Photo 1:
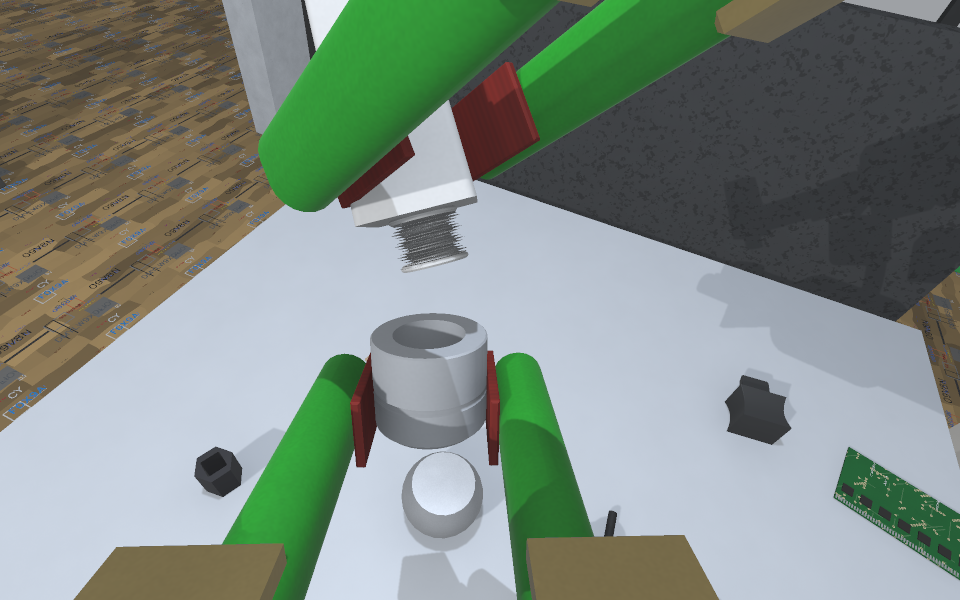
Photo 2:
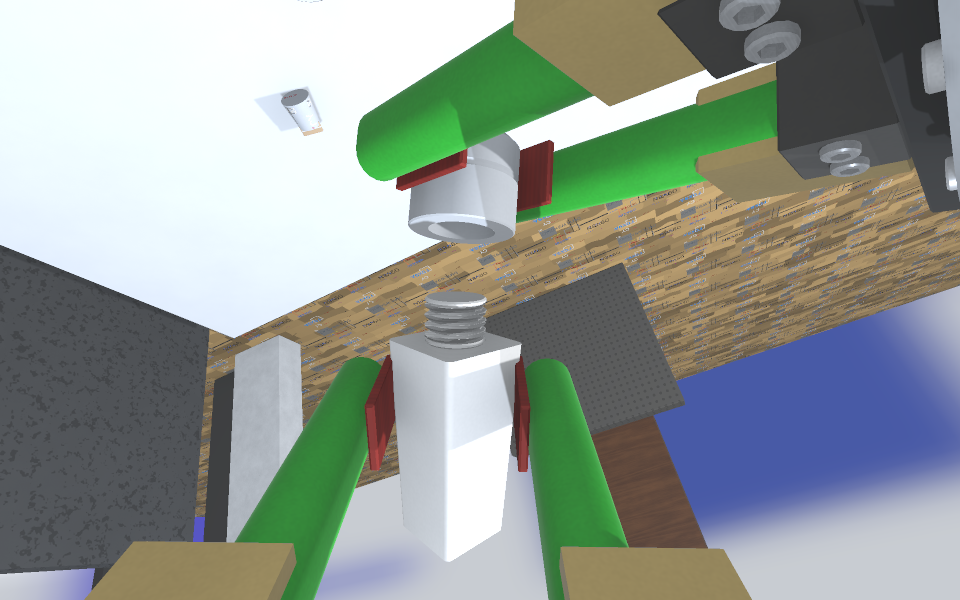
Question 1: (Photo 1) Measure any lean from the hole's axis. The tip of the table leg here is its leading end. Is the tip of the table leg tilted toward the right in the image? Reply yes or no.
yes
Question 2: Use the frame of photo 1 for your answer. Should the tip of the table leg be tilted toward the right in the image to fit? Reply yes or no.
no
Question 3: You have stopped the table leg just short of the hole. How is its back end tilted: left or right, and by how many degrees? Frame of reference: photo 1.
Left, 13°
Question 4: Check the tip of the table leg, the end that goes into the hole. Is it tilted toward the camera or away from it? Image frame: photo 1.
Toward the camera
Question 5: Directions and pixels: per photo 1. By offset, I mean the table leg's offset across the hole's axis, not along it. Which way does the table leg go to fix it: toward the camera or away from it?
Away from the camera, 2 mm.
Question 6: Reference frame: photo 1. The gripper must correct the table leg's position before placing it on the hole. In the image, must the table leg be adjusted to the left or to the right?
To the left
